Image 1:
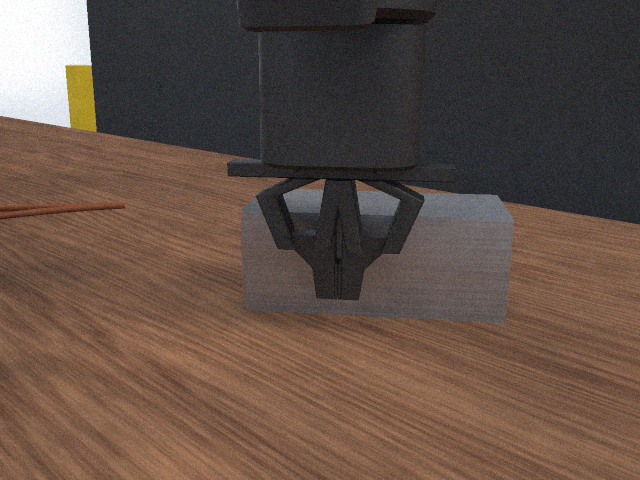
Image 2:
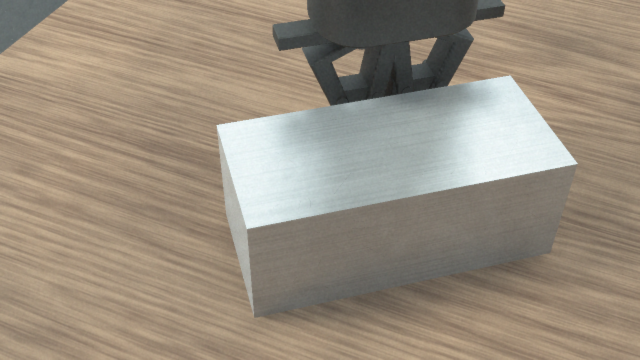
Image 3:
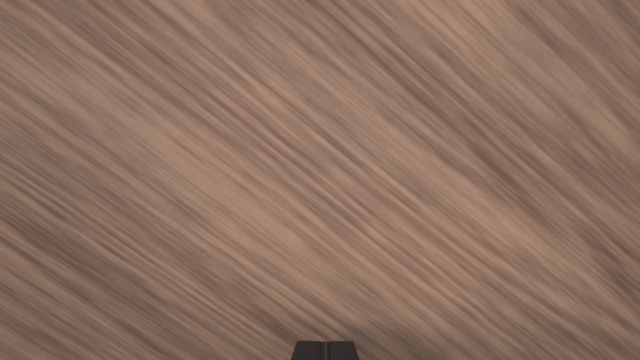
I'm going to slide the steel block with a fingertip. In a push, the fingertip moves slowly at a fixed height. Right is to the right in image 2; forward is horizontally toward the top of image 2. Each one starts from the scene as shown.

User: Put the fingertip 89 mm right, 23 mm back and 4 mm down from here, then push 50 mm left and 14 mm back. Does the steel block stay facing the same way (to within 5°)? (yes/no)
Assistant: yes

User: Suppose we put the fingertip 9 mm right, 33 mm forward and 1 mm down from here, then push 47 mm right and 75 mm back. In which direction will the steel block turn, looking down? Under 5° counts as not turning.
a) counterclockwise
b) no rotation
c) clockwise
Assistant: c

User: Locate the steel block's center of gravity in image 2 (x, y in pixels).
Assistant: [388, 190]

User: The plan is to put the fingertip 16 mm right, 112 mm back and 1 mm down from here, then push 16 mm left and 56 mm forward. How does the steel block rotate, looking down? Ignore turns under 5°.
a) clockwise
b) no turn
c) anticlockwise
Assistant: b

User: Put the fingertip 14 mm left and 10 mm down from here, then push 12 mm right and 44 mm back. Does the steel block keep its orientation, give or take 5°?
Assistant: Yes.

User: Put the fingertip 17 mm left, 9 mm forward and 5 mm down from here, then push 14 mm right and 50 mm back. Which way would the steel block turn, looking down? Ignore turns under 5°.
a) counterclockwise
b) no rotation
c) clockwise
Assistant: b

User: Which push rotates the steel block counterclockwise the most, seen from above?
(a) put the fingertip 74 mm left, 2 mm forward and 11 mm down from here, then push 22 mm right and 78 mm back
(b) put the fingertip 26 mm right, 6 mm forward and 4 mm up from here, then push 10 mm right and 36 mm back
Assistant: (a)

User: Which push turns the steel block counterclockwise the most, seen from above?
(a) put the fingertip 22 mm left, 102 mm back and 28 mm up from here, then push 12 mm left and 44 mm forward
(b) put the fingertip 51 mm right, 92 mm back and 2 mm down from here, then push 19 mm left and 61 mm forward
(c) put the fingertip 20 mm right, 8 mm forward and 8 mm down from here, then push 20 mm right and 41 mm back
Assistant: (b)

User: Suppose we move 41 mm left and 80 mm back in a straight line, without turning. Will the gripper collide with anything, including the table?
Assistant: Yes

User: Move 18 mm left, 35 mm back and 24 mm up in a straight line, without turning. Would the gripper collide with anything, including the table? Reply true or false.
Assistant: true
